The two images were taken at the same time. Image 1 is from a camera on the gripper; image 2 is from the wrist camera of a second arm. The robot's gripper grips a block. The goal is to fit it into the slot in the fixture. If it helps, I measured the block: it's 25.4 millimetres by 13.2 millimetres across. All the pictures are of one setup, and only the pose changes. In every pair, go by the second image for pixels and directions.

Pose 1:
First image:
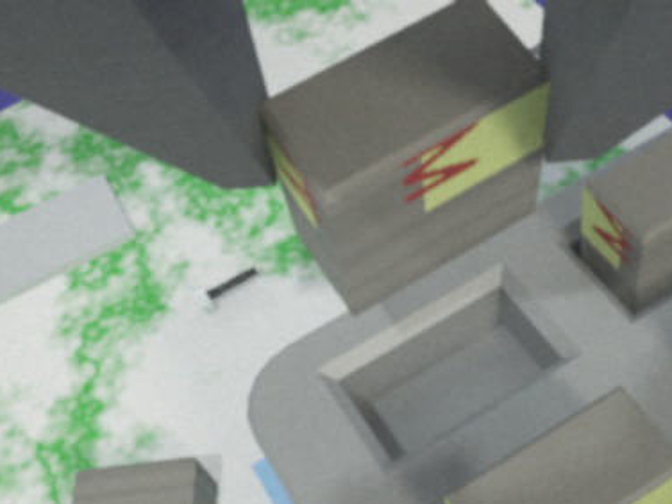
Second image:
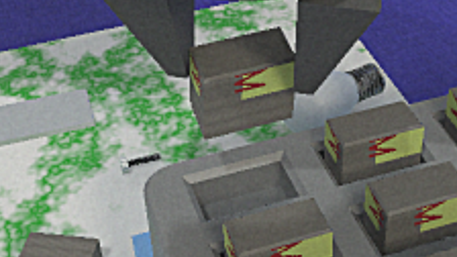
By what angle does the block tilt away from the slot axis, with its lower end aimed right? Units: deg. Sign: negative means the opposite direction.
-2.9

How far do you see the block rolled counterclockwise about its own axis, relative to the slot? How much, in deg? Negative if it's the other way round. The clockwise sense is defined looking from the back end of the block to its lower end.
0.5

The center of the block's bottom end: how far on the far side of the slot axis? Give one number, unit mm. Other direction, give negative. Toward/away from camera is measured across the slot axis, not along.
5

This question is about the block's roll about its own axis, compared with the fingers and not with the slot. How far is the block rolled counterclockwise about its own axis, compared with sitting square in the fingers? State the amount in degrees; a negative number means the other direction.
28.0

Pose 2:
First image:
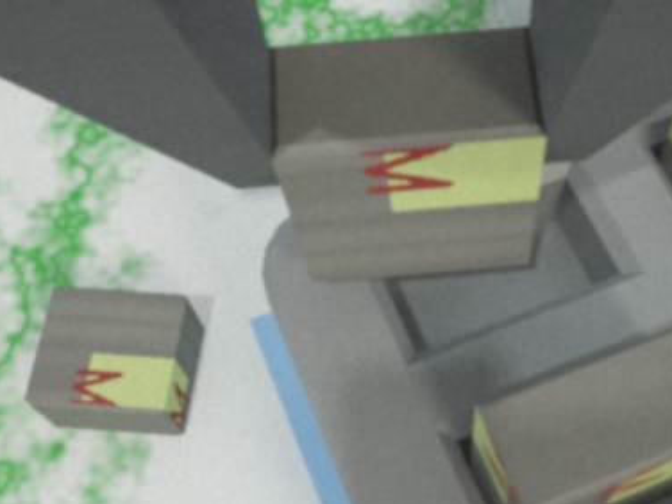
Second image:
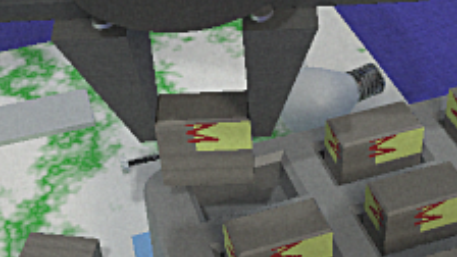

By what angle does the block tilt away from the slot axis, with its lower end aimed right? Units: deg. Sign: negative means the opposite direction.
1.0

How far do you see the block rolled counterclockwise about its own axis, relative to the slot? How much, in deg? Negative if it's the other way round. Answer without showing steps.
-18.2

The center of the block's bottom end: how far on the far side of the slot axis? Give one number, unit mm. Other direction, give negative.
1

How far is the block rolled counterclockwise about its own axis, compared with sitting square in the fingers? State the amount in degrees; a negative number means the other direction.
0.0
